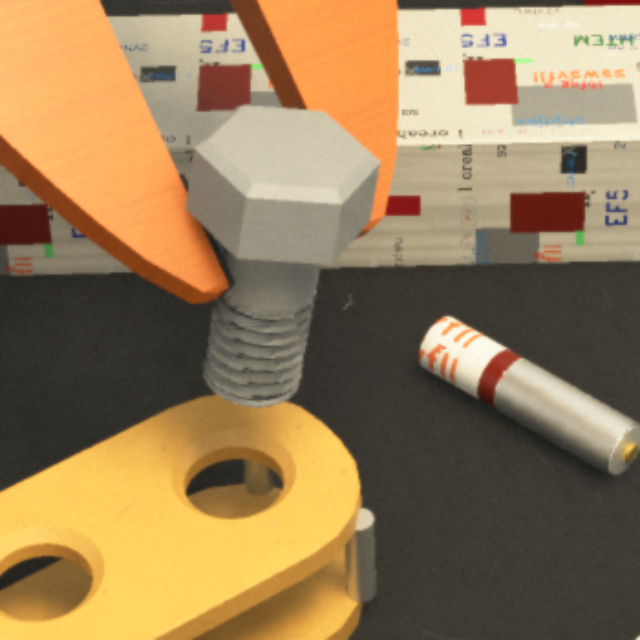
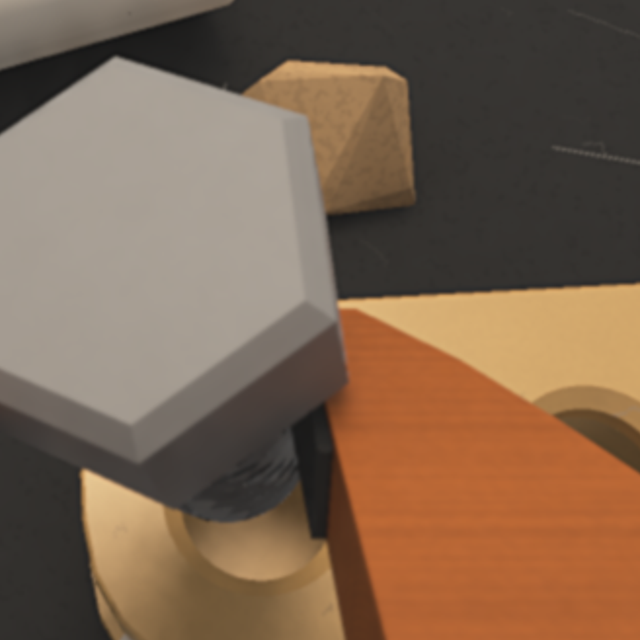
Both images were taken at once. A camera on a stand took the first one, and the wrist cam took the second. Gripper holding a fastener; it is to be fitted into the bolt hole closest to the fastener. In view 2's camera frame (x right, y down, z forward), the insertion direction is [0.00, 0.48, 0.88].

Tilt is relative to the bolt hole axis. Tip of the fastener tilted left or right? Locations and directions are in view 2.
Right
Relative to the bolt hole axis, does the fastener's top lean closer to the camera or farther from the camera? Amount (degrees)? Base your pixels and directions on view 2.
Closer, 4 degrees
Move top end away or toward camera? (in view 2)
away
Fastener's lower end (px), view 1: (251,379)
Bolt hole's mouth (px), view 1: (233,473)
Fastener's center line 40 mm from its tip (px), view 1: (285,172)
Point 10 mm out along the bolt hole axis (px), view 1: (230,430)
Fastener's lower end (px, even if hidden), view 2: (228,440)
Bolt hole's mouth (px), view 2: (258,496)
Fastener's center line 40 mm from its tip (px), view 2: (136,263)
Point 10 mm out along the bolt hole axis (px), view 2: (266,469)
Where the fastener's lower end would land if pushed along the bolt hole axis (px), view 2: (217,495)
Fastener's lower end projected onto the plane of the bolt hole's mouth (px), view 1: (256,463)
